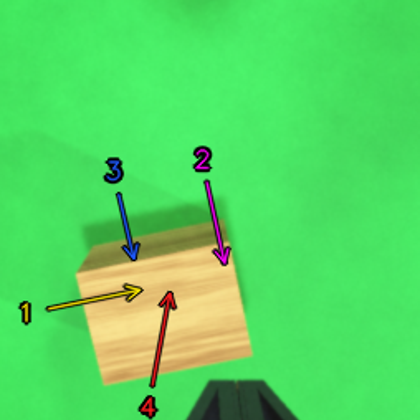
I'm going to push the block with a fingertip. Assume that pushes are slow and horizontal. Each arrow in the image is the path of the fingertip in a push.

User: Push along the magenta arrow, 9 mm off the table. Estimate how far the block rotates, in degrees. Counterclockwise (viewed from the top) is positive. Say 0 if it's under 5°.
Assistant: -25

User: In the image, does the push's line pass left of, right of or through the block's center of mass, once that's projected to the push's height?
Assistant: Right of it

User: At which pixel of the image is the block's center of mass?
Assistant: [167, 297]

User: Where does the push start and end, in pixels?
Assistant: From [206, 181] to [224, 262]
